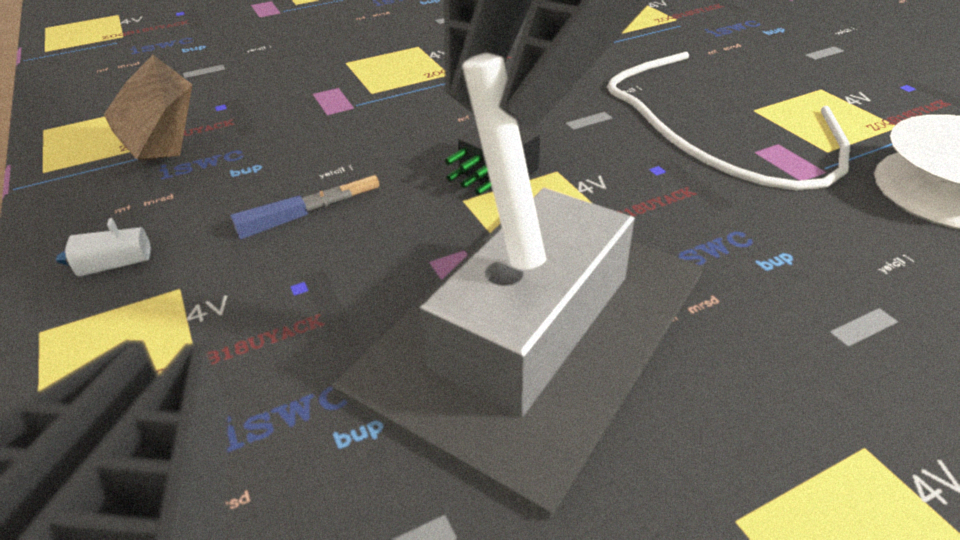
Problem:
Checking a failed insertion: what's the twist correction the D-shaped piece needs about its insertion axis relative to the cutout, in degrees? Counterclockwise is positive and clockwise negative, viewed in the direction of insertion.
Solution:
31°

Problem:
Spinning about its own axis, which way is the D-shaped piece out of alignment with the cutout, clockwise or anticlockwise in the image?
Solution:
It's out clockwise.

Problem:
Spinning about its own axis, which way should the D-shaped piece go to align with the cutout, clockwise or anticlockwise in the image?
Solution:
It should go anticlockwise.

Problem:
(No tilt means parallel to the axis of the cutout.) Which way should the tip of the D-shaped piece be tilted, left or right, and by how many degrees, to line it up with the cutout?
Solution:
Left, 12 degrees

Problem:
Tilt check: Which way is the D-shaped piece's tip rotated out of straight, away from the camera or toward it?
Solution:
The tip is rotated 10° toward the camera.

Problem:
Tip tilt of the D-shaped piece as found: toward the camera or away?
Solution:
As found, the tip is tilted 10° toward the camera.

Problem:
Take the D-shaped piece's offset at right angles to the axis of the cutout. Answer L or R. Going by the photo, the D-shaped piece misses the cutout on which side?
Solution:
R

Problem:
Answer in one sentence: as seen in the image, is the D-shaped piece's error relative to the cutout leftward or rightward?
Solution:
Its error is rightward.
